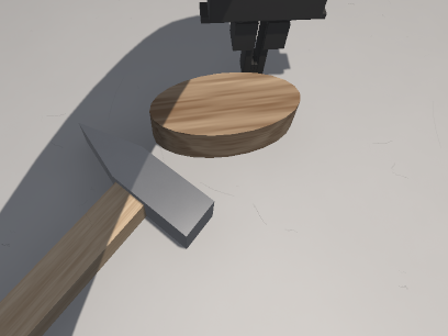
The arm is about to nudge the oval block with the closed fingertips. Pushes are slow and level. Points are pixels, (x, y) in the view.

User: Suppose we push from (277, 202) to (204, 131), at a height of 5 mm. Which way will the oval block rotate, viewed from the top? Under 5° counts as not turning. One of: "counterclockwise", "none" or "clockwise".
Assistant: clockwise
